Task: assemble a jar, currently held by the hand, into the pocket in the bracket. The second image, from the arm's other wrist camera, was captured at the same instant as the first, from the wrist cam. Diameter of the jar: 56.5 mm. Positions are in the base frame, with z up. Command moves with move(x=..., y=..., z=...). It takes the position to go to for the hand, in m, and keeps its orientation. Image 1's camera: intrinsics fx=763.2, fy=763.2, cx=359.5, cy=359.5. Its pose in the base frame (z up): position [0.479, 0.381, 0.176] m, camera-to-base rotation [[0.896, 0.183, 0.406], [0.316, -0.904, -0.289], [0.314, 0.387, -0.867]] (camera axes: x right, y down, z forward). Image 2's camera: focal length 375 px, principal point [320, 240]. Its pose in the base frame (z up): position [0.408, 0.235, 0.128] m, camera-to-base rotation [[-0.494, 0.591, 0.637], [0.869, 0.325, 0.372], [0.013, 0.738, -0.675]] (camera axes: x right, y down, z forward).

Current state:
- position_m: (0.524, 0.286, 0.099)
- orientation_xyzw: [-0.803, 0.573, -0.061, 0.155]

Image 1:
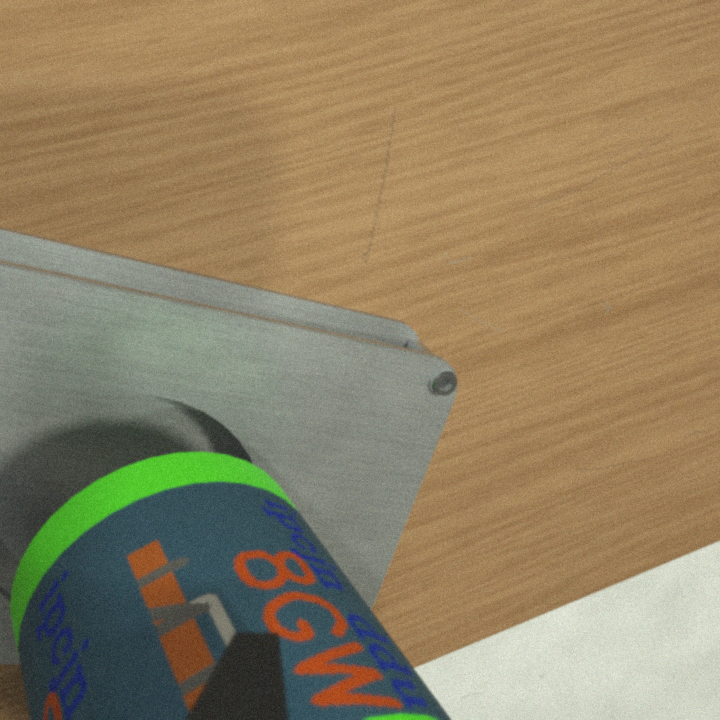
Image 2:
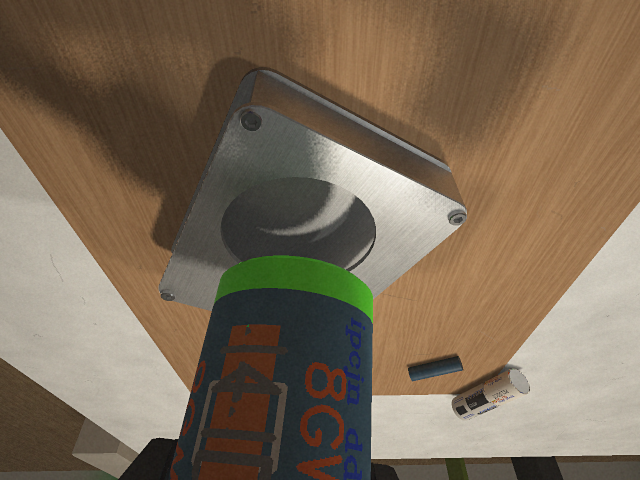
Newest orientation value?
[-0.803, 0.573, -0.061, 0.155]
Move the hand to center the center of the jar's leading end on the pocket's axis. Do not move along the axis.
move(x=0.518, y=0.283, z=0.099)
